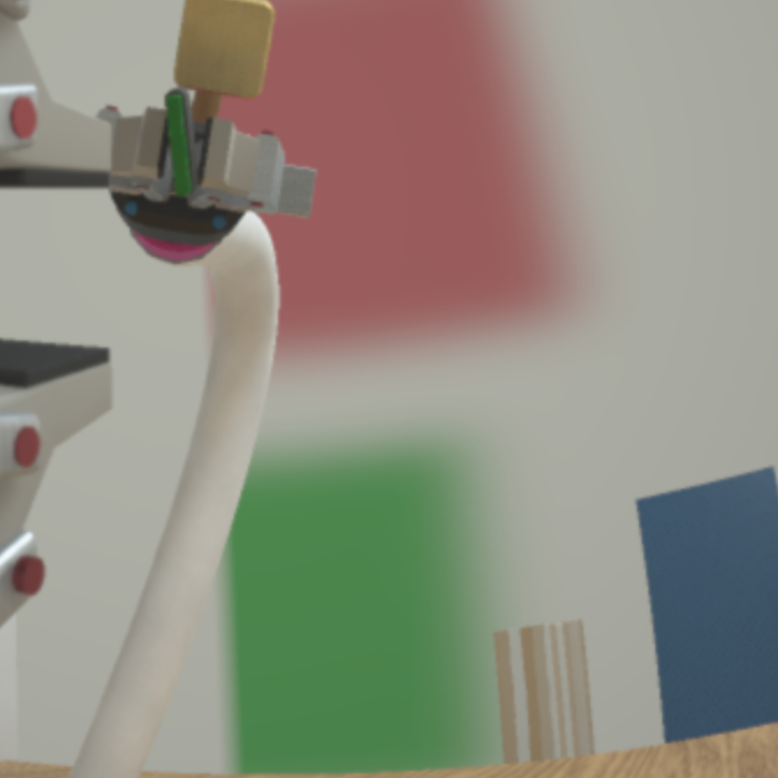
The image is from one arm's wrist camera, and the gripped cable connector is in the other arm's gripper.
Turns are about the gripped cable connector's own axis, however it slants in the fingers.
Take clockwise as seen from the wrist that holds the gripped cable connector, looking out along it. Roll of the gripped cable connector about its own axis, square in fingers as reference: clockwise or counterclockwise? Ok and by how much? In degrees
Clockwise, 15°
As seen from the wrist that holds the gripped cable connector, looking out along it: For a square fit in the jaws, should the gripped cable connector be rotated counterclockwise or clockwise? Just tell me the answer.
Counterclockwise
